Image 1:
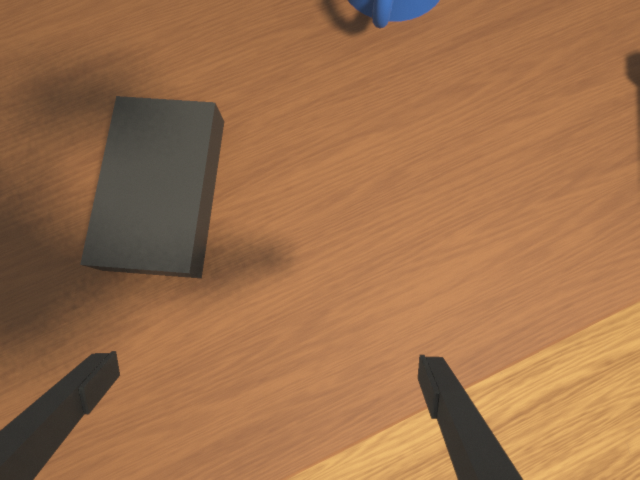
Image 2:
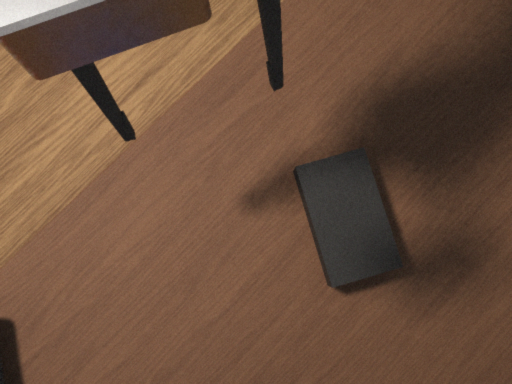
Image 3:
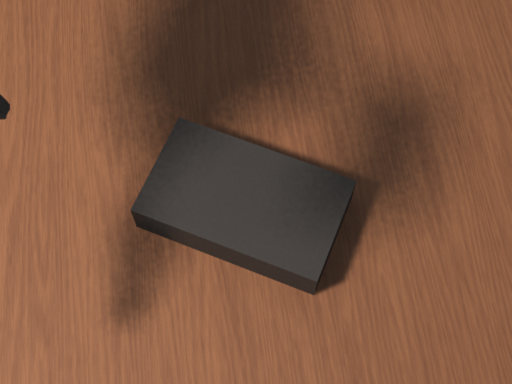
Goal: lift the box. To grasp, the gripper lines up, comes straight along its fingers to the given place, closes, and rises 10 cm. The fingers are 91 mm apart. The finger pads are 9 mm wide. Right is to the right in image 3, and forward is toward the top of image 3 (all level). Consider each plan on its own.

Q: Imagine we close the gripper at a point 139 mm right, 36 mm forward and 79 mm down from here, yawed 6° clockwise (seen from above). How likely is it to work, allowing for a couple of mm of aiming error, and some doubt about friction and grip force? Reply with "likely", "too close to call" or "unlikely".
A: unlikely

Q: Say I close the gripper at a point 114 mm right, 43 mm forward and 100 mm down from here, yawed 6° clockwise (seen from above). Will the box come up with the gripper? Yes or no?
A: Yes

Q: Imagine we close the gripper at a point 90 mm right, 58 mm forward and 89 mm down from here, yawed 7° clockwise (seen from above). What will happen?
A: It's held firmly, and lifts cleanly.

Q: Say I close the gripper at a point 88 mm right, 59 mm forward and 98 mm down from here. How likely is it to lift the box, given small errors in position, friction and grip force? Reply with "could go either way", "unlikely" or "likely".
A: likely
